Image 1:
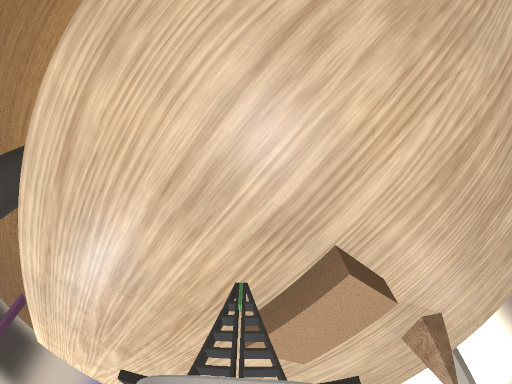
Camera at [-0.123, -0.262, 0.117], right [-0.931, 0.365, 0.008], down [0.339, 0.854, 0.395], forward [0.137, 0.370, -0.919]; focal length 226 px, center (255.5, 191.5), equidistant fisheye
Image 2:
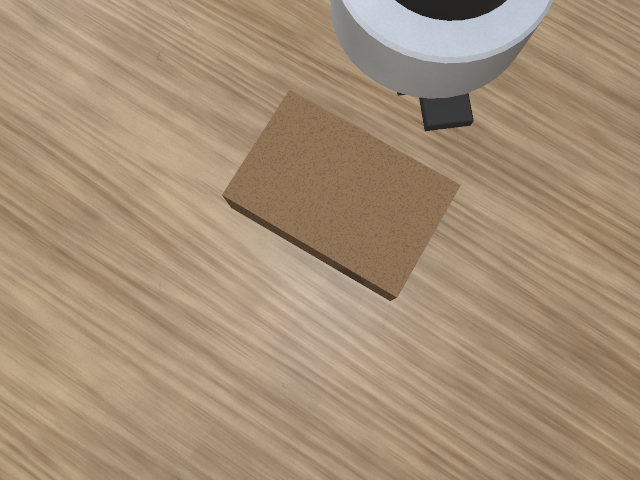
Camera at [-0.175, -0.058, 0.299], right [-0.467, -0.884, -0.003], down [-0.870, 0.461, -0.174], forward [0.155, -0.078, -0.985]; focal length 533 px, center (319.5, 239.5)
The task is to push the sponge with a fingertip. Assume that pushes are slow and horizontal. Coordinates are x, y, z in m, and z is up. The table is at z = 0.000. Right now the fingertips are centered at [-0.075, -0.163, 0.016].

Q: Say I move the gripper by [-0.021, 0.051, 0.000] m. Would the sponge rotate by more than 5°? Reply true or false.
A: true

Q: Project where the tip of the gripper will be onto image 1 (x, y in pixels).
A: [294, 318]

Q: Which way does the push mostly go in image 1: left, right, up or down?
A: right

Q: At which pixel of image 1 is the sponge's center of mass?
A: [318, 317]
